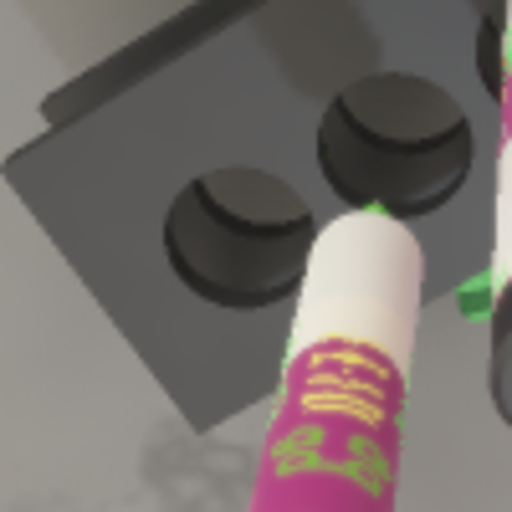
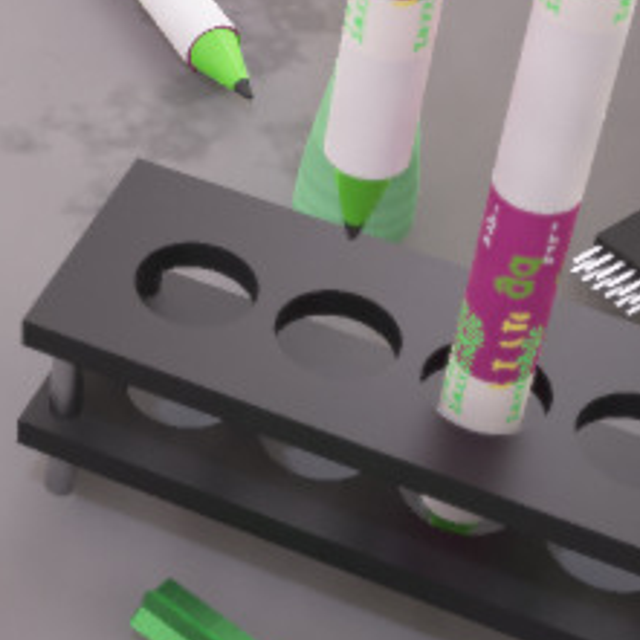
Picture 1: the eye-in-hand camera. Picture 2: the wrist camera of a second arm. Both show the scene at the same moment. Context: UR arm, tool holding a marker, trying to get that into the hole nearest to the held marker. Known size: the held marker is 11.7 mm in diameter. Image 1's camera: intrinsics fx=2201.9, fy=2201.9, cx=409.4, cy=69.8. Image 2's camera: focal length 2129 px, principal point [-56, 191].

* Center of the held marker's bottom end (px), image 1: [377, 205]
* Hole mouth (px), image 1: [394, 146]
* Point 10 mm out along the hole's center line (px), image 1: [389, 178]
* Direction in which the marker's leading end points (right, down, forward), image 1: [0.06, -0.32, 0.94]
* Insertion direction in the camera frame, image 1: [0.06, -0.32, 0.94]
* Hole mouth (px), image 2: [338, 333]
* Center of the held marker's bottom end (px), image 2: [351, 237]
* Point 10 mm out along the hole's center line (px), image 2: [347, 284]
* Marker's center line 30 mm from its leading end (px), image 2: [382, 69]
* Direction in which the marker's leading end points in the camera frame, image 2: [-0.01, 0.75, 0.66]
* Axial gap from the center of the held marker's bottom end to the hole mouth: 0.018 m
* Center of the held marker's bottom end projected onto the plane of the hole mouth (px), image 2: [334, 330]
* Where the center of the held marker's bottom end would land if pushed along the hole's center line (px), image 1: [388, 146]

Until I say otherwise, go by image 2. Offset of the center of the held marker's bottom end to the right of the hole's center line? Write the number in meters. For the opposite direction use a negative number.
-0.001
